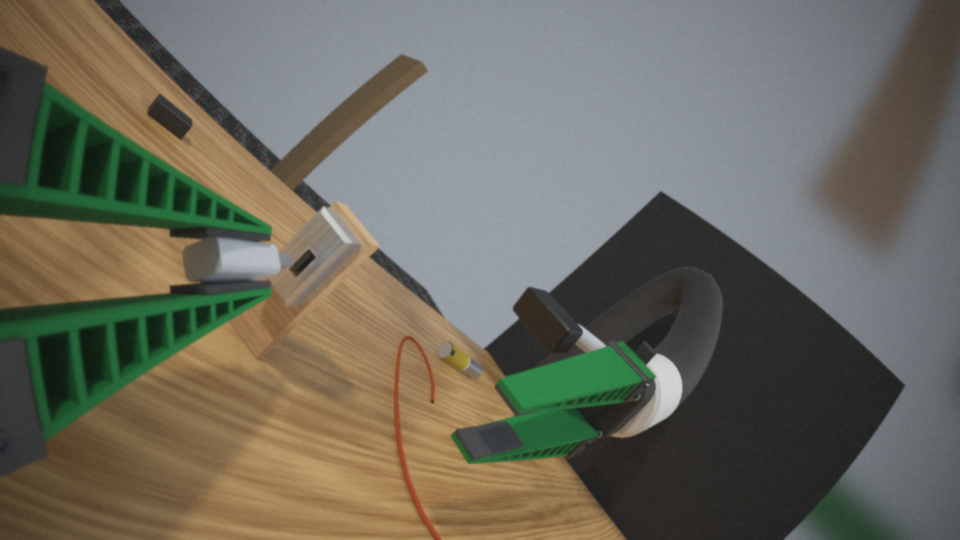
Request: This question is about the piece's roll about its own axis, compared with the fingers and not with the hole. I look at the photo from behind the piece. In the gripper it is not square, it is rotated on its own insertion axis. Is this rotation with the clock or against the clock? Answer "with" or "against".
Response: against

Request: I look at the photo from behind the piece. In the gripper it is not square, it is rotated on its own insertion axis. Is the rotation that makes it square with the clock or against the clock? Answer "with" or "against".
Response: with

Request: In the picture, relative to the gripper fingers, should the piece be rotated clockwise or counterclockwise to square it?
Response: It should be rotated clockwise.

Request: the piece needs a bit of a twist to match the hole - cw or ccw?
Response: ccw

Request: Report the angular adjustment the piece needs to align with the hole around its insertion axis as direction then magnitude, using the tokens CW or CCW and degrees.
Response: CCW 26

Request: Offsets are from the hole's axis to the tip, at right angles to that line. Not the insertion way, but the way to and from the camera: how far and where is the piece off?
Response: 4.4 mm too far from the camera

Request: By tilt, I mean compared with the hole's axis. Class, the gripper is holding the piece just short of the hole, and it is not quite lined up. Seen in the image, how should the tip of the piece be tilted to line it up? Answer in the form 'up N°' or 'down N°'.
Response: up 2°
